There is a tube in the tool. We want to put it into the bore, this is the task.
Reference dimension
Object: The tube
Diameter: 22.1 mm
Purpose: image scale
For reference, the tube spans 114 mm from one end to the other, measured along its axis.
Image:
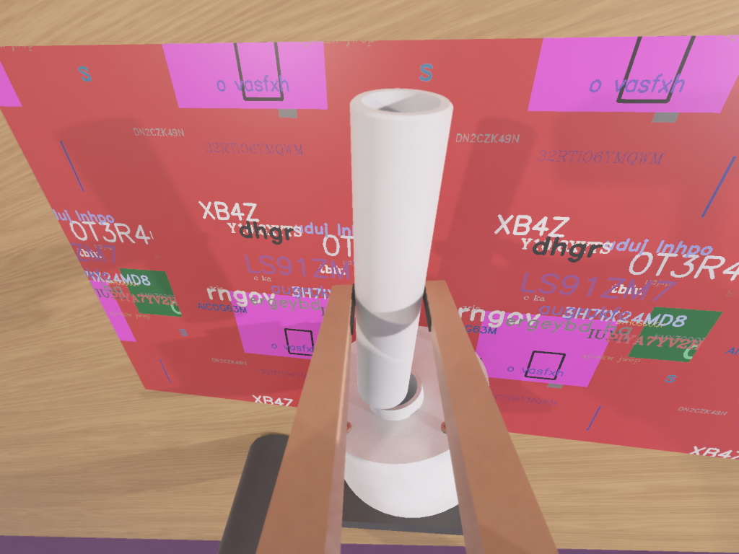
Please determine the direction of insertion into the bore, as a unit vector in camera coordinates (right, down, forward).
[0.20, 0.85, 0.49]
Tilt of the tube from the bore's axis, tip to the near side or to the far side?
Far side
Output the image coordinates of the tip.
[382, 384]
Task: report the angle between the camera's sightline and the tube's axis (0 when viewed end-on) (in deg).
31°
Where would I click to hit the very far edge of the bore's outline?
[388, 369]
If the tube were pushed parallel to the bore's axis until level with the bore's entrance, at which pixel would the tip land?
[386, 399]
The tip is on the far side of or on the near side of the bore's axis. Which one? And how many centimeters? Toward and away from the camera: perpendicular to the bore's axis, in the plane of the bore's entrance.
Near side, 0.61 cm
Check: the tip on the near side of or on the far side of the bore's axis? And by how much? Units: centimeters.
Near side, 0.61 cm
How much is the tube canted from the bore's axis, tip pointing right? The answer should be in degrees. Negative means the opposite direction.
-10
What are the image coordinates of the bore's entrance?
[393, 386]
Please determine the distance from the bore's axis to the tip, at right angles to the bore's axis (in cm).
0.77 cm
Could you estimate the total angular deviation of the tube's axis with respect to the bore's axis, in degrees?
17°
